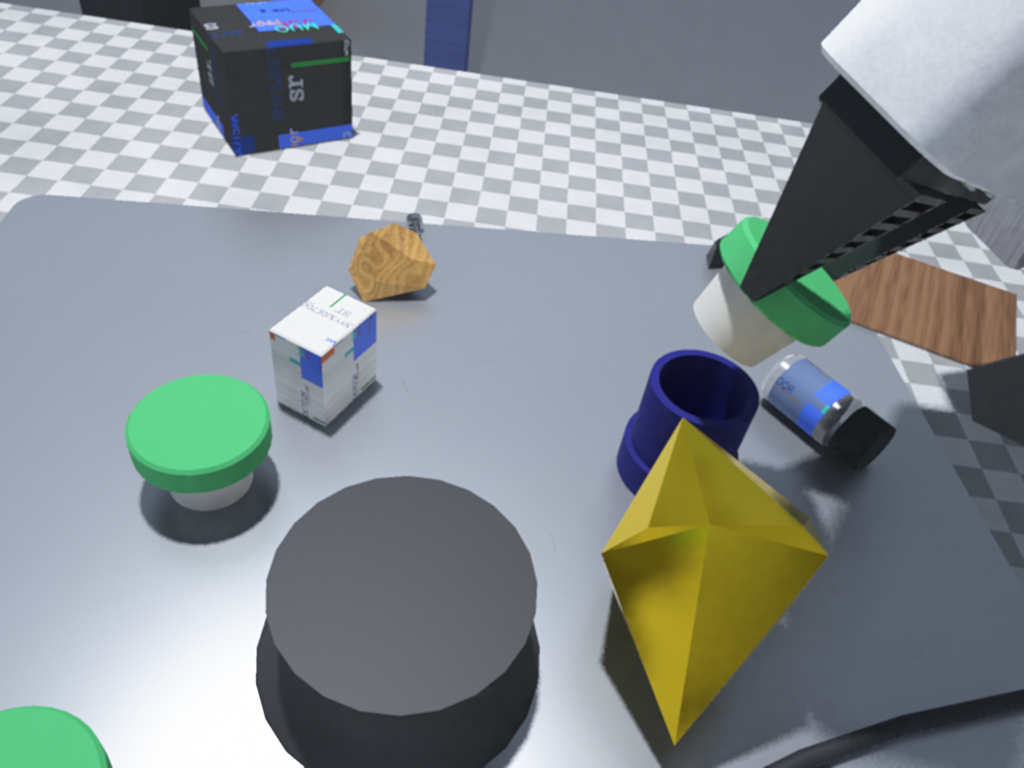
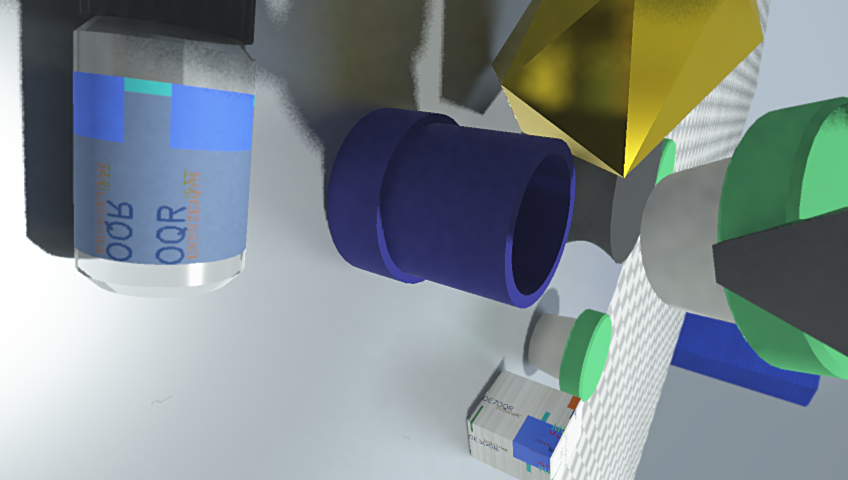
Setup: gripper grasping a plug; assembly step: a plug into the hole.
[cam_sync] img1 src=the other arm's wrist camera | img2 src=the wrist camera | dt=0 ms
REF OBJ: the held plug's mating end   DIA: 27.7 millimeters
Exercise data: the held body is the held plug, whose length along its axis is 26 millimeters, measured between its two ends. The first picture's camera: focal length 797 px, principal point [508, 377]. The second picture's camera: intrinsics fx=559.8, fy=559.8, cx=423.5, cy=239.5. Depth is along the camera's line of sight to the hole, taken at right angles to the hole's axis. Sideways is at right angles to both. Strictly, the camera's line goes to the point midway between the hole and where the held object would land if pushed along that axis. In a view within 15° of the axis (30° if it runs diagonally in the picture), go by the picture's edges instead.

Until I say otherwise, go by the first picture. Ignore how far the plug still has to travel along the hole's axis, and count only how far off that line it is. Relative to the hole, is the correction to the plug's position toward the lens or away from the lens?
Away from the lens
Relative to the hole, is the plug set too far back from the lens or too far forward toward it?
Too far forward toward the lens, 4.1 mm.
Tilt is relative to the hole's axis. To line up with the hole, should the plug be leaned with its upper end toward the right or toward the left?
Its upper end should be leaned toward the left.
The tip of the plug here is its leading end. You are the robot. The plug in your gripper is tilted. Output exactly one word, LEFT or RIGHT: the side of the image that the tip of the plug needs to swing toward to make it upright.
RIGHT
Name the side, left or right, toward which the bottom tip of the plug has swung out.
left
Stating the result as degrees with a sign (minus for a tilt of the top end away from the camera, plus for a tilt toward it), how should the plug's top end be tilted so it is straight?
+14°
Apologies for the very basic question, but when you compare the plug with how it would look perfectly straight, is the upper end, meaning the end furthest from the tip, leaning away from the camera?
Yes
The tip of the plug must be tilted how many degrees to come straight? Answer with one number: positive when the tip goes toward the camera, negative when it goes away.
-14°
